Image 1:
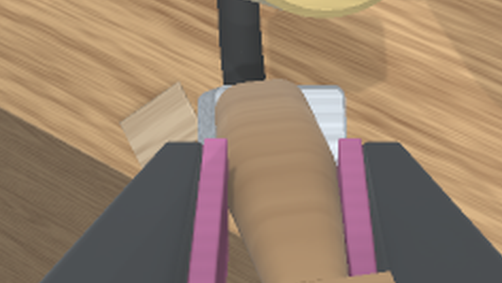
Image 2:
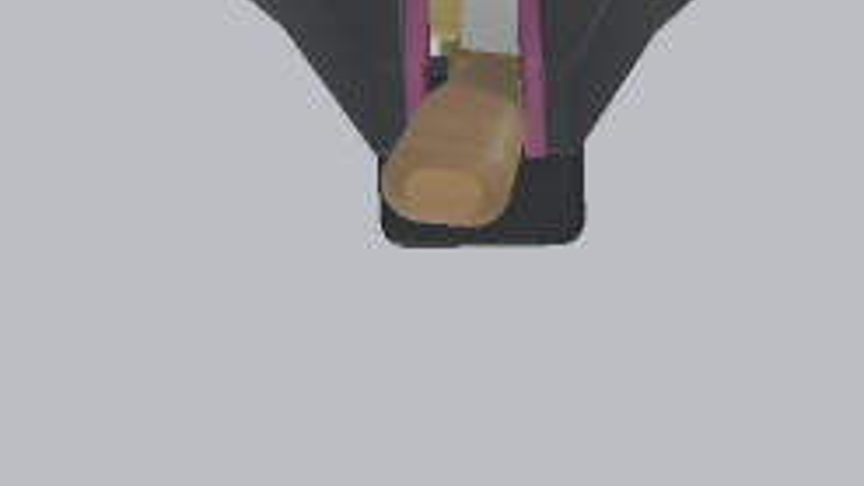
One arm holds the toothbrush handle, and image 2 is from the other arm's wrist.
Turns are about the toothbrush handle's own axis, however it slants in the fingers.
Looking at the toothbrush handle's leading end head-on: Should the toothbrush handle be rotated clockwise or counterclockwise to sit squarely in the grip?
counterclockwise
